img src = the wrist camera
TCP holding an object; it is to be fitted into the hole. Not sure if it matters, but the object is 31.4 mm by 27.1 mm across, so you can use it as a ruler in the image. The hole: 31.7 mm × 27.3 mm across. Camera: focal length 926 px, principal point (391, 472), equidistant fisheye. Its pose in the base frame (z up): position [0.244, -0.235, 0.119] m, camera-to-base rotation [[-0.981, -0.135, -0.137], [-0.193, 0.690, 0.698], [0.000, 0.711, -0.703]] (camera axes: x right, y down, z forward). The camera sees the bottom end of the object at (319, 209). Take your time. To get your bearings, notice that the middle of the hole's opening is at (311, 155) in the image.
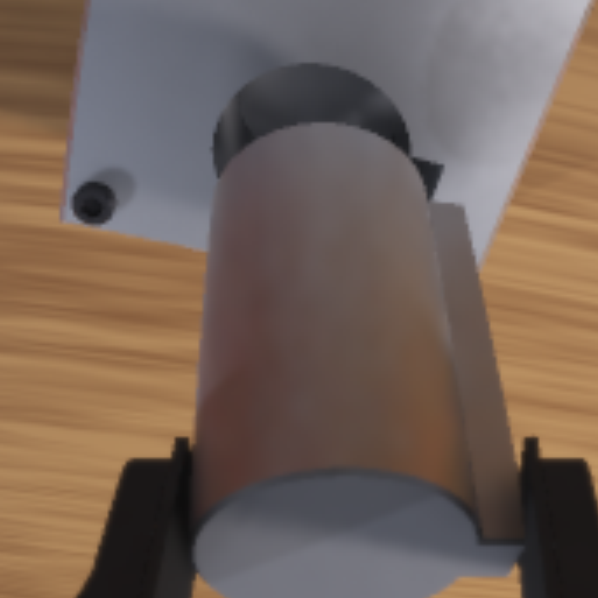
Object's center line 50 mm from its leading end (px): (336, 557)
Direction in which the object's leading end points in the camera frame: [-0.08, -0.82, 0.57]
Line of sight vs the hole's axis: 26°
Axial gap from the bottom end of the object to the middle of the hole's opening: 12.8 mm
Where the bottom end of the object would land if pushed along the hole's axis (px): (325, 164)
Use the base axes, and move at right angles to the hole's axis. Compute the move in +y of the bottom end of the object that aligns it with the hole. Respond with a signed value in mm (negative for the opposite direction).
-1.1
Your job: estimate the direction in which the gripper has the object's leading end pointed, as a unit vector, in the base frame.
[0.11, -0.15, -0.98]
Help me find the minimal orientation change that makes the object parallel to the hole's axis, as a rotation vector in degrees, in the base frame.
[9, 6, 0]
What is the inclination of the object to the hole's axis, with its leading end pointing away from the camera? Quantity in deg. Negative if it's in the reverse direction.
-9
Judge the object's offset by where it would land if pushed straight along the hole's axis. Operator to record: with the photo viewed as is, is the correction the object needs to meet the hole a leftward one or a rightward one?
Leftward
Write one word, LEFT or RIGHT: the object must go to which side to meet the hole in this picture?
LEFT
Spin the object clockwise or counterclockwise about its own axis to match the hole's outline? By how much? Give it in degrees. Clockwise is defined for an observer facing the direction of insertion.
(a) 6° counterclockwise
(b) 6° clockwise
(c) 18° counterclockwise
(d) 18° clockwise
b
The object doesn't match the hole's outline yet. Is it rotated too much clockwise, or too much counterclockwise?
It's rotated too much counterclockwise.
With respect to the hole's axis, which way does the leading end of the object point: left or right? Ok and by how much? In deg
Left, 6°
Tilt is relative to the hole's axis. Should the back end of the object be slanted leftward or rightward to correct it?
It should be slanted leftward.
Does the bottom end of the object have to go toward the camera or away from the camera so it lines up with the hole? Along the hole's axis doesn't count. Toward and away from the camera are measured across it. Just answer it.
Toward
